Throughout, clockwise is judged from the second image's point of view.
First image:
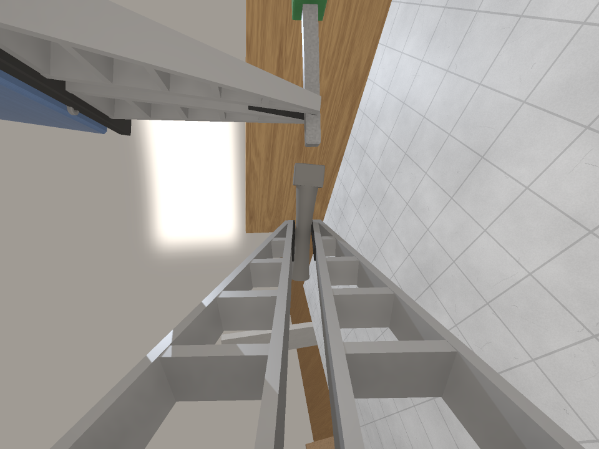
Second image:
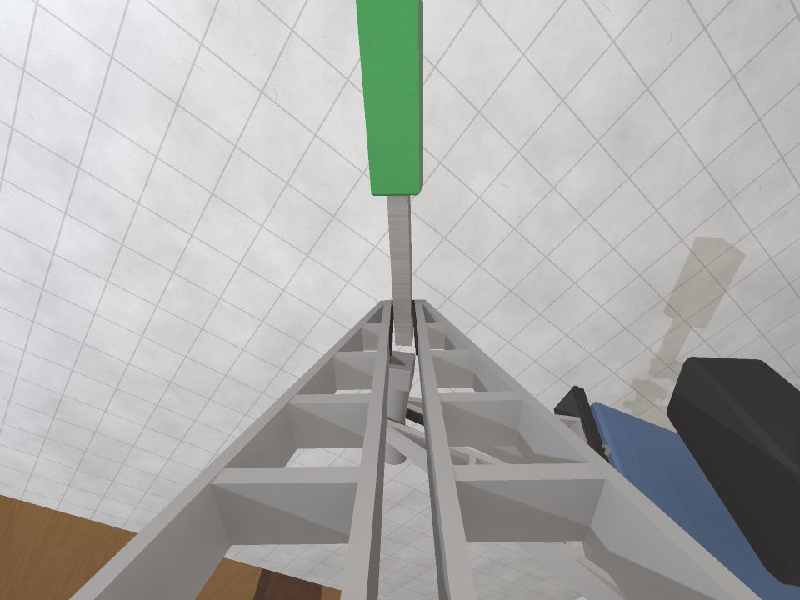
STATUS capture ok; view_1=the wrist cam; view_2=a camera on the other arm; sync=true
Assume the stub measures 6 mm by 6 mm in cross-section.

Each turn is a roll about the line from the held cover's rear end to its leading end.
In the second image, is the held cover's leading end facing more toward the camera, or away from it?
toward
